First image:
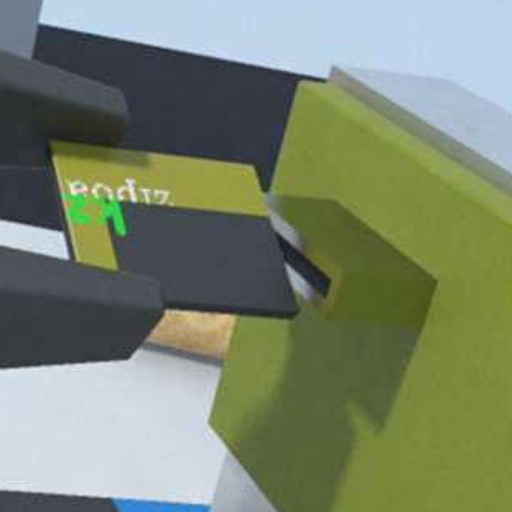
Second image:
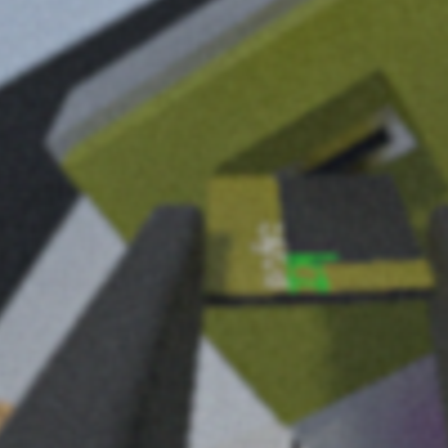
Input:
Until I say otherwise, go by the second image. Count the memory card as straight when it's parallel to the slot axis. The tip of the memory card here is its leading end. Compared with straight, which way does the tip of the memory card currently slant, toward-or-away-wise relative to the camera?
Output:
Away from the camera

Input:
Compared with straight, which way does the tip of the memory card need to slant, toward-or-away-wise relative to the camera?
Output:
Toward the camera

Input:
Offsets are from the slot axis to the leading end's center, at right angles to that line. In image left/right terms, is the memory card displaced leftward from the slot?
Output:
Yes

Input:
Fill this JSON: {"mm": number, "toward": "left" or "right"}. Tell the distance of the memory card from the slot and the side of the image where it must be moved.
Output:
{"mm": 1.3, "toward": "right"}

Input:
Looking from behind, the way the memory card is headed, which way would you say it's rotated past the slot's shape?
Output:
Clockwise.

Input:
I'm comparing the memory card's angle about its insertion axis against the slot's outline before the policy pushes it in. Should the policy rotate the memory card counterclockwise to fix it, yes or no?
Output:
Yes.

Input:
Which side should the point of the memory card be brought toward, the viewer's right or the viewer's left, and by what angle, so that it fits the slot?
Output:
The viewer's right, 3.3°

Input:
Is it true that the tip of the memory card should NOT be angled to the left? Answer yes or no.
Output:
yes

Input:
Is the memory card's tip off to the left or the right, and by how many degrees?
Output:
The left, 3.3°
